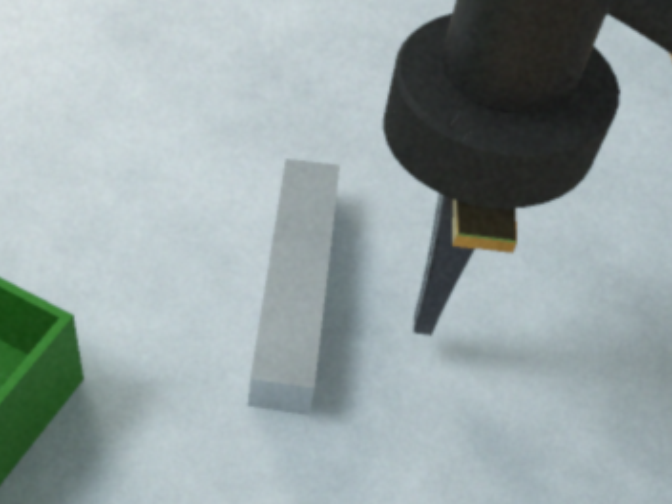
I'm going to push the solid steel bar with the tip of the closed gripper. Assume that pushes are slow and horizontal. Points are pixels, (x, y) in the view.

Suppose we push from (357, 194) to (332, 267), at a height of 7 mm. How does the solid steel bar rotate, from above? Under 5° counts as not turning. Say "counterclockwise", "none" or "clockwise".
none
